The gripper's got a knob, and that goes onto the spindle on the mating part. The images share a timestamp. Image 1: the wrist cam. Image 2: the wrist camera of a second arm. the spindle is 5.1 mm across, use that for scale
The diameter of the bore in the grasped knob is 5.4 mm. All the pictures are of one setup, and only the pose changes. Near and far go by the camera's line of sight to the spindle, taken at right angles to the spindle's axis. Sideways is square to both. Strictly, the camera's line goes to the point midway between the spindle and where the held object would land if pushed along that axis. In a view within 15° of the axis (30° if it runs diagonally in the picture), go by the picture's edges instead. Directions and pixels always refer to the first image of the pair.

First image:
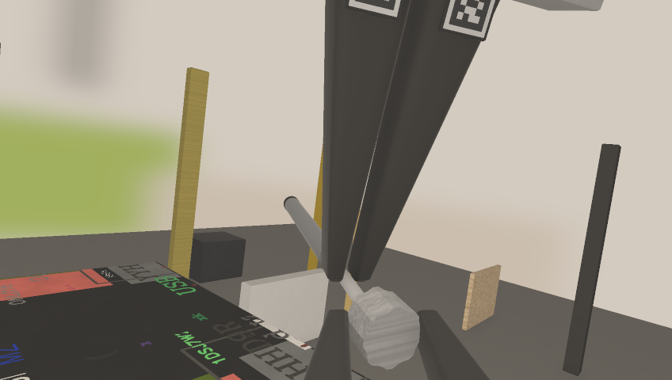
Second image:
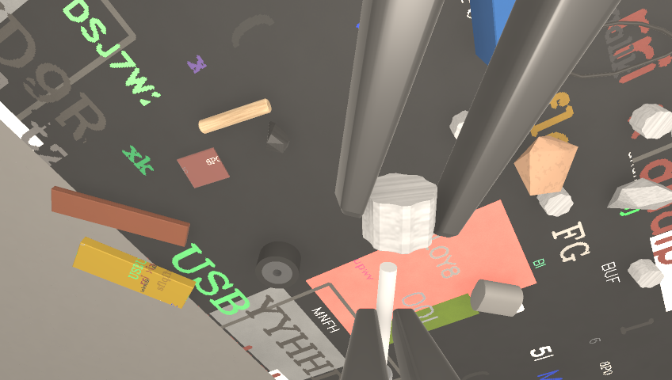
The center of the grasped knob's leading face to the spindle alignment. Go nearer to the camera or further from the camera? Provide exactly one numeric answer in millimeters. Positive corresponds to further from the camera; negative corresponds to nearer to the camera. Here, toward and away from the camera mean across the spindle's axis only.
2.6
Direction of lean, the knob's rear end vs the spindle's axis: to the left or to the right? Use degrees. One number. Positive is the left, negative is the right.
-4
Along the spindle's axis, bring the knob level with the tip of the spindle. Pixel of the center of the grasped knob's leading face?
(359, 296)

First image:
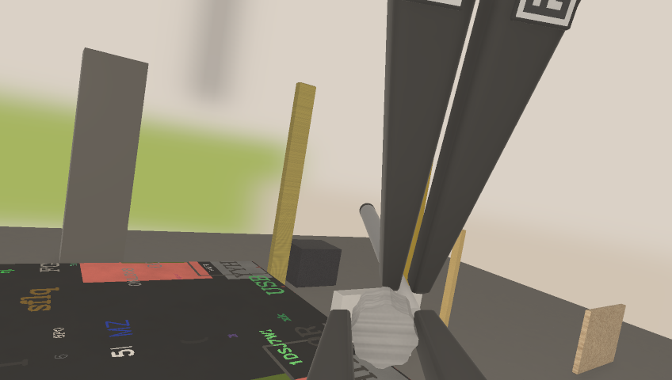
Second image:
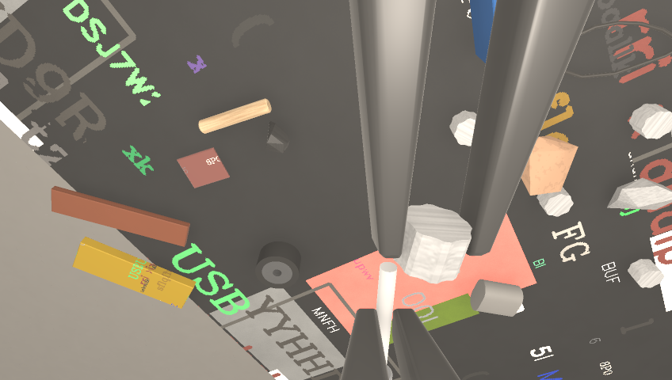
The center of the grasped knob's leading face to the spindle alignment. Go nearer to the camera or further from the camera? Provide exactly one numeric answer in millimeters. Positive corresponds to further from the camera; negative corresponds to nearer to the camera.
4.7
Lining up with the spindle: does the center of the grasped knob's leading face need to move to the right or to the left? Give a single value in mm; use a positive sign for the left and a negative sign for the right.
-9.8
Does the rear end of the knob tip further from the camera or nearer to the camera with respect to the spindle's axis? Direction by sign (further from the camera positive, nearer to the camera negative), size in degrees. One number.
-6
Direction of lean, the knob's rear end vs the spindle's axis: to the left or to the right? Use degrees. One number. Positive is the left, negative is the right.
6
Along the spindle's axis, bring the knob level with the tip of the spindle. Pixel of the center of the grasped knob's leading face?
(381, 313)

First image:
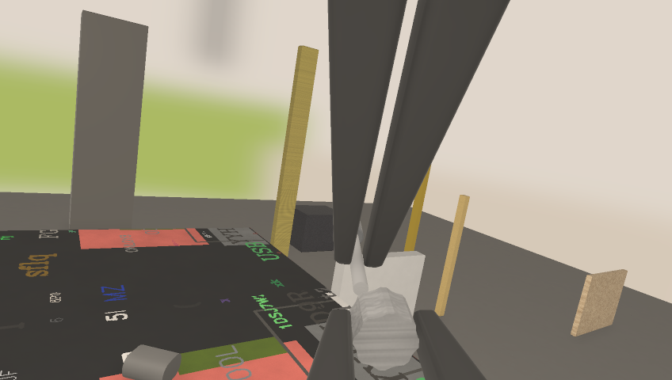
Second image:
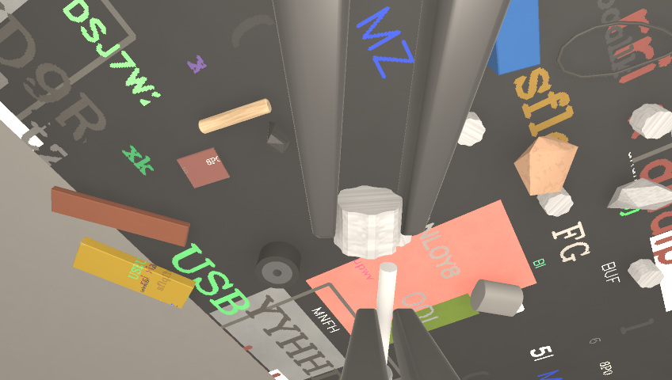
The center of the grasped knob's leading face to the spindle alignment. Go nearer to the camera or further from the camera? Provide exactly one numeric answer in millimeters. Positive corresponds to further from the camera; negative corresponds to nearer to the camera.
-6.9
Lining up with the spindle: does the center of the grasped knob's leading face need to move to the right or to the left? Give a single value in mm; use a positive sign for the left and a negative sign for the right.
4.3
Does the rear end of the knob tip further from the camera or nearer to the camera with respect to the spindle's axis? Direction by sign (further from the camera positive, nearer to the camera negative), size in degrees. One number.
2
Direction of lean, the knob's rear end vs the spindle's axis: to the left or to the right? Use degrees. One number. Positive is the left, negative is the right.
-1
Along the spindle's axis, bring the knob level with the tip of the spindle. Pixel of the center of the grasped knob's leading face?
(376, 304)
